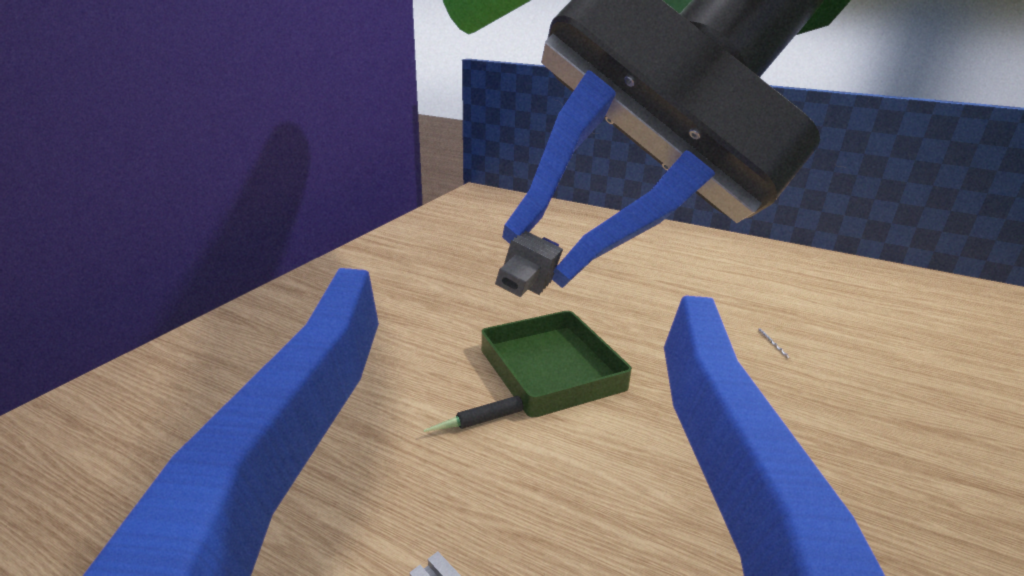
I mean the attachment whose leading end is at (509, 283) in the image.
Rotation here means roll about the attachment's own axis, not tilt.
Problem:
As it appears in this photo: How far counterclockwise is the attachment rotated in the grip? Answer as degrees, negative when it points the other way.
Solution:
16
